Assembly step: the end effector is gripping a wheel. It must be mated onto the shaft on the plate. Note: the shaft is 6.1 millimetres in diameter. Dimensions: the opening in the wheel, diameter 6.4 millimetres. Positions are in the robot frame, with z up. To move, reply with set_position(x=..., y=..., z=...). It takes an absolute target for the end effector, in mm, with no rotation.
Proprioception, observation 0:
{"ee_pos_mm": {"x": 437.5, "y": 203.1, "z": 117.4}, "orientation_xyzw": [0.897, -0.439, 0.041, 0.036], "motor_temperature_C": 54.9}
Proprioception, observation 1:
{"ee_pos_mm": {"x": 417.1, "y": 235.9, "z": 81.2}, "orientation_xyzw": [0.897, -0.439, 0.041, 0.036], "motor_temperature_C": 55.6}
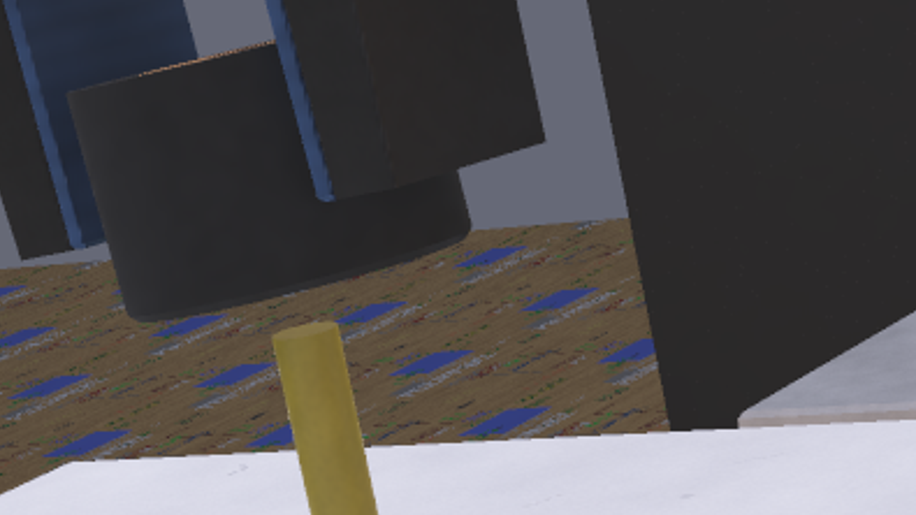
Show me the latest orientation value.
[0.897, -0.439, 0.041, 0.036]
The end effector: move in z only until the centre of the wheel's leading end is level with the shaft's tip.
set_position(x=417.1, y=235.9, z=76.4)
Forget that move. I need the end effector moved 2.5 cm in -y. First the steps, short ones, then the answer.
Now at {"x": 417.1, "y": 235.9, "z": 81.2}
Move by {"x": 0.0, "y": -25.0, "z": 0.0}
x: 417.1 + 0.0 = 417.1
y: 235.9 - 25.0 = 210.9
z: 81.2 + 0.0 = 81.2
Answer: set_position(x=417.1, y=210.9, z=81.2)
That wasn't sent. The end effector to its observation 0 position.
set_position(x=437.5, y=203.1, z=117.4)
